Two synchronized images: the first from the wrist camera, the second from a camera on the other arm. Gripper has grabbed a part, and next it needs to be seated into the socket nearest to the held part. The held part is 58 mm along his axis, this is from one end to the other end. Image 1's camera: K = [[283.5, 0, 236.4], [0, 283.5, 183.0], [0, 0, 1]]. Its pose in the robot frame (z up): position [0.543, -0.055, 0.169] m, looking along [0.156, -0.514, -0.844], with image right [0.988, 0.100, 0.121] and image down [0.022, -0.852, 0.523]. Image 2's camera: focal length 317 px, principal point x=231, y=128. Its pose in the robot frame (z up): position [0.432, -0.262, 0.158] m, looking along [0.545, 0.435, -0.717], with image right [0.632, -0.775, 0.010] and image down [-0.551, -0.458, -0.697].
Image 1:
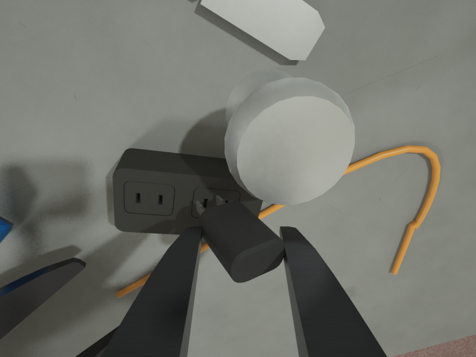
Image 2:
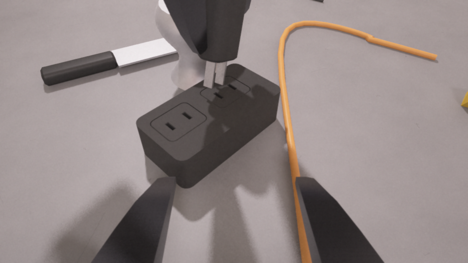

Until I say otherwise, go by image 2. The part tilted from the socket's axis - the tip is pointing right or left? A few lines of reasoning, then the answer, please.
Tip at x=213, y=85
50 mm back along its center line: x=225, y=3
If it were straight, that would be at x=211, y=10
The difference has a component of 14.6 px right
At about 1.81 px/mm, that's 14.6 / 1.81 = 8.1 mm
Its back end leans asin(8.1 / 50) = 9° that way, so its tip points left
=> Left
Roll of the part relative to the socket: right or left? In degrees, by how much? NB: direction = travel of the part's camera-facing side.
Right, 11°
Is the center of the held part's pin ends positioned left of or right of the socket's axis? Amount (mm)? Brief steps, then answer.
Tip at x=213, y=85, socket at x=225, y=90
Gap along the axis ≈ 5.1 mm
Pushed straight in, it lands at x=213, y=91
Its miss has a component of 11.4 px left
Scale that way ≈ 1.53 px/mm
Offset = 11.4 / 1.53 = 7.5 mm
=> Left, 7.5 mm
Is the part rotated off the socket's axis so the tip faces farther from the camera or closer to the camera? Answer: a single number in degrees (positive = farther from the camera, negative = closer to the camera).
-20
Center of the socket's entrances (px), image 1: x=215, y=204
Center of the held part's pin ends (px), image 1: x=207, y=202
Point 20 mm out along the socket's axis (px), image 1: x=217, y=225
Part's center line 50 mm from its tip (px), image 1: x=251, y=252
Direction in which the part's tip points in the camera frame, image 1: [-0.48, -0.40, 0.78]
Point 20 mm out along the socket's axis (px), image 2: x=225, y=65
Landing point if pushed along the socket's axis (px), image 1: x=206, y=197
